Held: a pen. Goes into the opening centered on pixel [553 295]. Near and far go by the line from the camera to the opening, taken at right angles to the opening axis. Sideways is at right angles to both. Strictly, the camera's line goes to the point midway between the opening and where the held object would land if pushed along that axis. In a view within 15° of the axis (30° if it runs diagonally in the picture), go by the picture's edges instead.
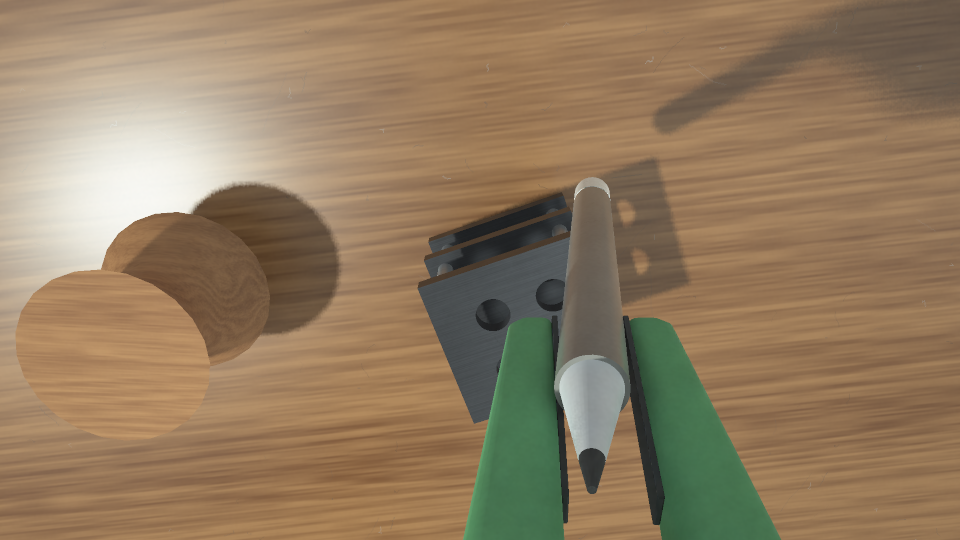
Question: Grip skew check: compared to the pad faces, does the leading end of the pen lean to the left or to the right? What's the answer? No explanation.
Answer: Right
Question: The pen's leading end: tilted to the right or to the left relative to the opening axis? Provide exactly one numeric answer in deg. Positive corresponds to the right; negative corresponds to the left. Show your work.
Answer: Leading end at (592, 193)
50 mm back along its center line: (592, 246)
If it were straight, that would be at (629, 249)
The difference has a component of 33.4 px to the left
At about 4.89 px/mm, that's 33.4 / 4.89 = 6.8 mm
Its back end leans asin(6.8 / 50) = 8° that way, so its leading end points to the right
So: 8
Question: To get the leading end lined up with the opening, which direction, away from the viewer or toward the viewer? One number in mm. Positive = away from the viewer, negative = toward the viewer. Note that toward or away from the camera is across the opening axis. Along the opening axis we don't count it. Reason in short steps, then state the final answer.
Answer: Leading end at (592, 193), opening at (553, 295)
Gap along the axis ≈ 0.7 mm
Pushed straight in, it lands at (591, 192)
Its miss has a component of 79.7 px toward the viewer
Scale that way ≈ 3.32 px/mm
Offset = 79.7 / 3.32 = 24.0 mm
So: 24.0
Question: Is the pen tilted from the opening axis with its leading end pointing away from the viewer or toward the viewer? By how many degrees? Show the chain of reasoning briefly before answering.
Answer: Leading end at (592, 193)
50 mm back along its center line: (592, 246)
If it were straight, that would be at (629, 249)
The difference has a component of 16.0 px toward the viewer
At about 4.51 px/mm, that's 16.0 / 4.51 = 3.5 mm
Its back end leans asin(3.5 / 50) = 4° that way, so its leading end points away from the viewer
So: Away, 4°
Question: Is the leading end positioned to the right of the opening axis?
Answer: Yes
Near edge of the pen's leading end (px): (587, 181)
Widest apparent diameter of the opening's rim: 35 px
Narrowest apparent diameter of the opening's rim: 32 px
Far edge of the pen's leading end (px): (596, 205)
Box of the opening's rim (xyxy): [535, 278, 570, 311]
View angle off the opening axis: 23°
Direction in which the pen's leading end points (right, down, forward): [0.14, -0.33, 0.93]
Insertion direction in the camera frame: [-0.01, -0.34, 0.94]
